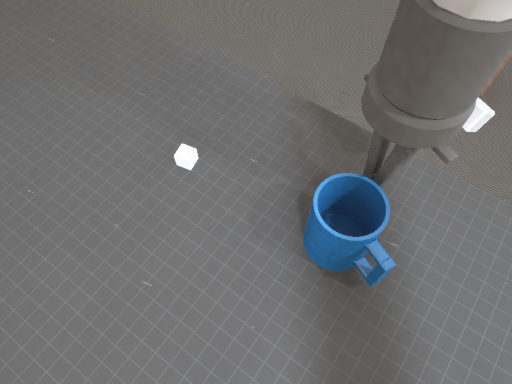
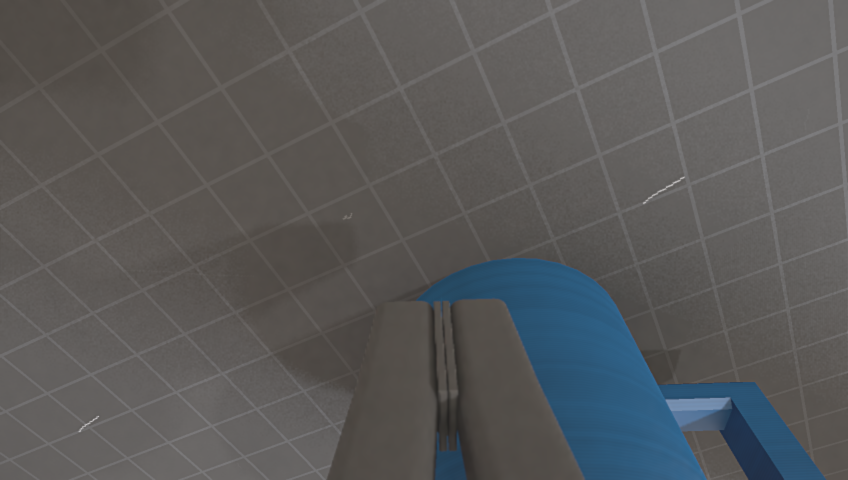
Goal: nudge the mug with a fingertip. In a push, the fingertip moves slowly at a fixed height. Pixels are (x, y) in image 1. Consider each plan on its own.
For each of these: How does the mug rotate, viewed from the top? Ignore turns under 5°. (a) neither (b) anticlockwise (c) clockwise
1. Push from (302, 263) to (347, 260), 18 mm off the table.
b
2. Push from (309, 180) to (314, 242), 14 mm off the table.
b
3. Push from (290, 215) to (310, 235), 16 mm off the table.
b
